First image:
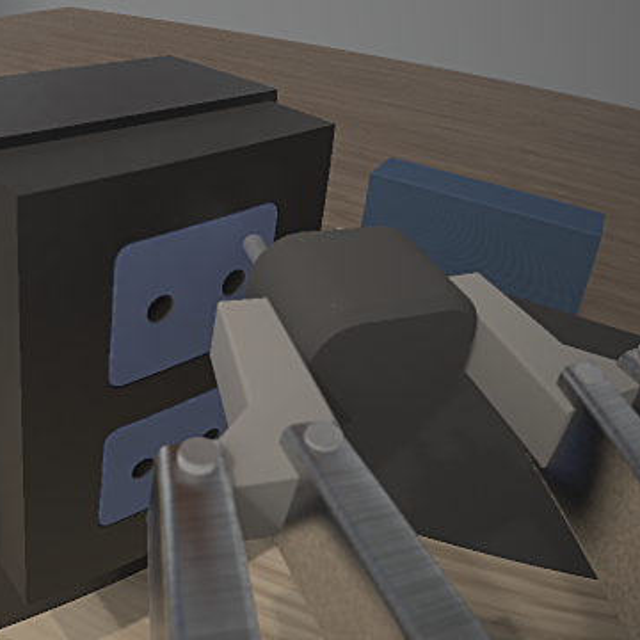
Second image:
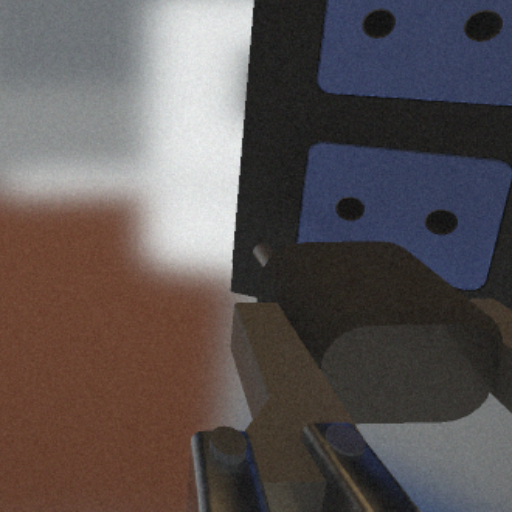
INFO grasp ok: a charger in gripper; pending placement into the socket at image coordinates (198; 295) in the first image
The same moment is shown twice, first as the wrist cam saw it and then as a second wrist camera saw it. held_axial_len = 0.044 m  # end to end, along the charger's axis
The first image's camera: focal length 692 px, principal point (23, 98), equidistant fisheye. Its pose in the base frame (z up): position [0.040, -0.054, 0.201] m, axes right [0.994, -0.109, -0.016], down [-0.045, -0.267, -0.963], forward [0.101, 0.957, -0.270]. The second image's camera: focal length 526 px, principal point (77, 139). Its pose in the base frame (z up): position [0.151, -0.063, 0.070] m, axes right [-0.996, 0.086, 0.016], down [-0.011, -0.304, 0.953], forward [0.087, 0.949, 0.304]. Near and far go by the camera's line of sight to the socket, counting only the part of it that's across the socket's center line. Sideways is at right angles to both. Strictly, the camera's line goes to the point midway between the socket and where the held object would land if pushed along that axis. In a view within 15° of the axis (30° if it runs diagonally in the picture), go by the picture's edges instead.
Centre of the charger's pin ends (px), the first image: (295, 239)
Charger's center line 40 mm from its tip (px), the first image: (380, 355)
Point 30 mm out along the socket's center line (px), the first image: (303, 370)
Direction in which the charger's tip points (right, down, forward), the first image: [-0.01, -0.29, 0.96]
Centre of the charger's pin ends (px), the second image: (299, 249)
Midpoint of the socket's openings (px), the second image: (394, 215)
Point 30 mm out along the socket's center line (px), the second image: (411, 279)
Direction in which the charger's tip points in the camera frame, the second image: [-0.01, -0.29, 0.96]
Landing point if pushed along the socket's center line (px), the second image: (300, 237)
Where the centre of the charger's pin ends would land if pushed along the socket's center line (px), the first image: (274, 228)
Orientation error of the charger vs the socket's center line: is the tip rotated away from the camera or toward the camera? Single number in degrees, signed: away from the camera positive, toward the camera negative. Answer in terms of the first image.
20
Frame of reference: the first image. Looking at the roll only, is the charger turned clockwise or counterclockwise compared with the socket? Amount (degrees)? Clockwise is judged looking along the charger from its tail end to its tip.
0°
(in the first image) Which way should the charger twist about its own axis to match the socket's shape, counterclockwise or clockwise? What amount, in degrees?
0°
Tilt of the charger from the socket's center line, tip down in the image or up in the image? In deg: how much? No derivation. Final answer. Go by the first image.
Up, 16°
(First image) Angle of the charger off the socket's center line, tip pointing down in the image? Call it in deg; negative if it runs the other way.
-16
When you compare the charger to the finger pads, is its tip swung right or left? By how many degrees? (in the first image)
0°
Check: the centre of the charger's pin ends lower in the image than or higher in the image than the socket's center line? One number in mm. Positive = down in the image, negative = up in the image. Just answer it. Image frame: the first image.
-20.0
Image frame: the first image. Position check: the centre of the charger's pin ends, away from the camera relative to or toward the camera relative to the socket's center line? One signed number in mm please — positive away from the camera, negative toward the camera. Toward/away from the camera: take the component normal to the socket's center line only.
9.5
